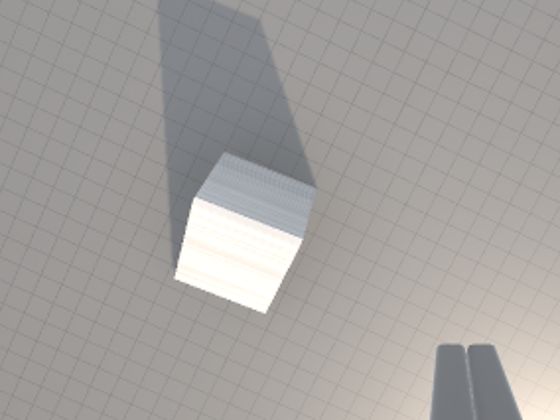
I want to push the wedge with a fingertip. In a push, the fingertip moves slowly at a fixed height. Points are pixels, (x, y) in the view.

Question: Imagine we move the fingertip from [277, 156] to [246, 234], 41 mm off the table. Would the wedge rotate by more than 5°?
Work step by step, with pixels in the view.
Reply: In the view, it goes mostly down.
The center of mass is at [245, 231]. Projected to the push's height, it's at [232, 259].
The push's line passes through the center of mass.
Pushing down, through the center of mass, slides it with almost no turn.
Answer: No.
